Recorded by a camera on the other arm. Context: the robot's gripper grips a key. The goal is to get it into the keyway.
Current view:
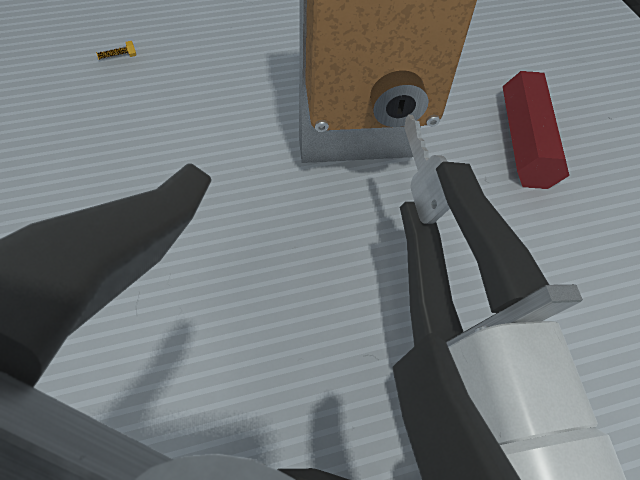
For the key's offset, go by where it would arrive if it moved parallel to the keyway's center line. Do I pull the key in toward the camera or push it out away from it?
Push it out away from the camera, 4.1 mm.
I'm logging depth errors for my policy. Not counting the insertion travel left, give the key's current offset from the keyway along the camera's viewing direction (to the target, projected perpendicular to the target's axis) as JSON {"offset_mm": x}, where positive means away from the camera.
{"offset_mm": -4.1}
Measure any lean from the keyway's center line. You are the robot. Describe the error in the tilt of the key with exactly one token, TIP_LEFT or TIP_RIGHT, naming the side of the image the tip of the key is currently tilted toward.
TIP_LEFT
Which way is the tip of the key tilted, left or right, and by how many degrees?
Left, 1.9 degrees
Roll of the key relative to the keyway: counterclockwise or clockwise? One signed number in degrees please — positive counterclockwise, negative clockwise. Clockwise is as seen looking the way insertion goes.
-18.7
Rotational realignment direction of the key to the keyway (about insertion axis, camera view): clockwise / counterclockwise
counterclockwise
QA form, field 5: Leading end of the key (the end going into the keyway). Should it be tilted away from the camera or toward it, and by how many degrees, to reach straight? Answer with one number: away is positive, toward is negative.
8.7°
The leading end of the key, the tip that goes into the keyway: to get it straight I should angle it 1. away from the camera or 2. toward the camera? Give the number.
1
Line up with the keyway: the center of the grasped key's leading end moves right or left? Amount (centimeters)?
Left, 0.26 cm
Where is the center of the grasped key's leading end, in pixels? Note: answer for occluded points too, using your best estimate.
[409, 116]
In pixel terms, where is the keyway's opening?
[400, 106]
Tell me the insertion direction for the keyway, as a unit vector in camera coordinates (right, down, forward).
[-0.10, -0.83, 0.55]
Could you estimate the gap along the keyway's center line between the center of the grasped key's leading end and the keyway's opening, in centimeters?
1.17 cm
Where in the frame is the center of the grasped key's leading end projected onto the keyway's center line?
[405, 124]
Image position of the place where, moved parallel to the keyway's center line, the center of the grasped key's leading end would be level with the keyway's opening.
[404, 99]
